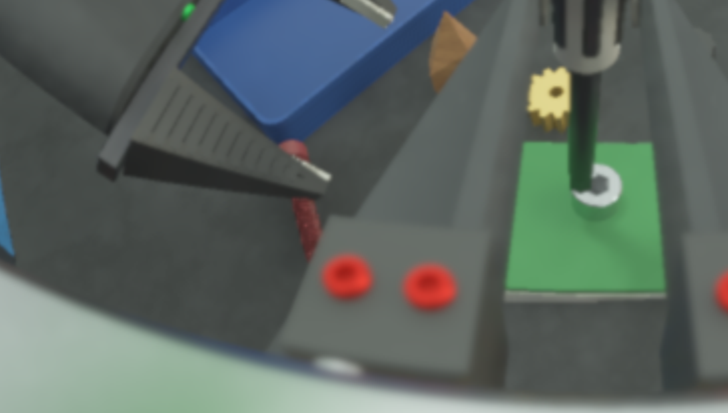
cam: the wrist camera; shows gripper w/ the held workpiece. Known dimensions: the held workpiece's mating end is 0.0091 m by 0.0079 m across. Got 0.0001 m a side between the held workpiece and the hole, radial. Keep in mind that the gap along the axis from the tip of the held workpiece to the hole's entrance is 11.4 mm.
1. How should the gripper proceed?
Swing the held workpiece's back end 5° away from the viewer, pivoting on its leading end. Shift the held workpiece 0.59 cm to the right and 0.77 cm away from the viewer. Then push it straight in.
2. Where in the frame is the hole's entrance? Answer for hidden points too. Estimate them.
(596, 184)
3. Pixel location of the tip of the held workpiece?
(580, 184)
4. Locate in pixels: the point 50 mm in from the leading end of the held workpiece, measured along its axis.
(583, 103)
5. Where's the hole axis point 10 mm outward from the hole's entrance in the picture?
(596, 169)
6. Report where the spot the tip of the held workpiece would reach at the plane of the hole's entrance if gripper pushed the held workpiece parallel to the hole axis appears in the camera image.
(580, 201)
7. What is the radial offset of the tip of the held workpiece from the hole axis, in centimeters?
0.97 cm
